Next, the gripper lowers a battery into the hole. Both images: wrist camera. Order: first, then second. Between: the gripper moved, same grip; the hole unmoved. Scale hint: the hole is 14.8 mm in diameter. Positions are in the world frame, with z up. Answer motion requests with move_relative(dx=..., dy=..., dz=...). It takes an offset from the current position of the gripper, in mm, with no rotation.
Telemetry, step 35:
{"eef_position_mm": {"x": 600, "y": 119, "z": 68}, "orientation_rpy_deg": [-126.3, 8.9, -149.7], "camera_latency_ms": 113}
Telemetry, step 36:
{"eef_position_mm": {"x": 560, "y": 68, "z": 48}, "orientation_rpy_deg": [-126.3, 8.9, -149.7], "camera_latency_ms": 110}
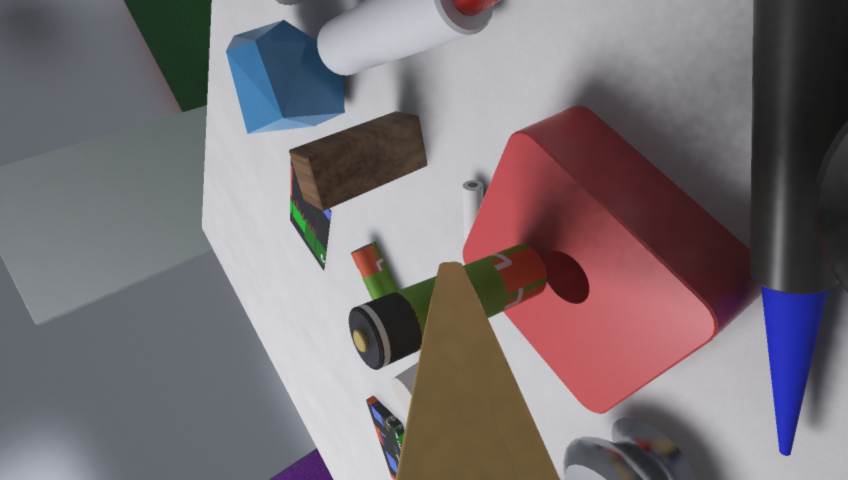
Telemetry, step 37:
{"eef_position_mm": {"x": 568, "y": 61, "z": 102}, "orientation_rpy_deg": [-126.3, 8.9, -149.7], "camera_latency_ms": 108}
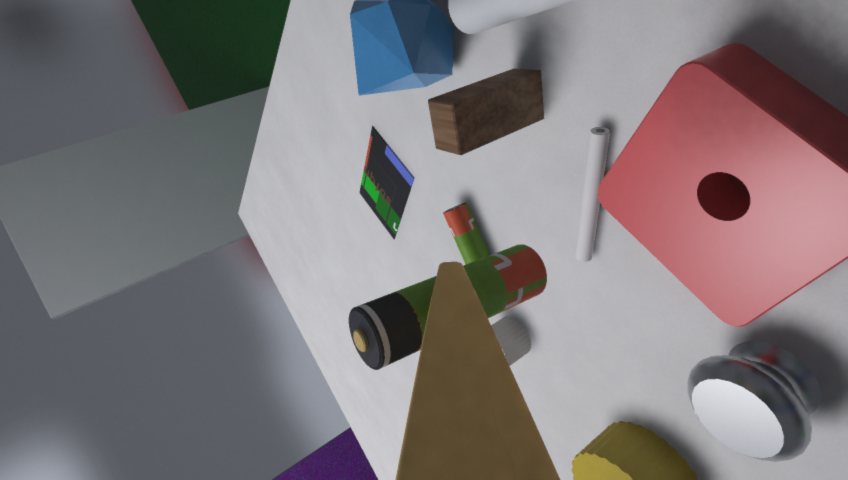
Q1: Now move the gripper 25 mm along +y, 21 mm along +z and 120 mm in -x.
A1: move_relative(dx=-120, dy=25, dz=21)

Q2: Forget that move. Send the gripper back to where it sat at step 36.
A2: move_relative(dx=-8, dy=7, dz=-54)
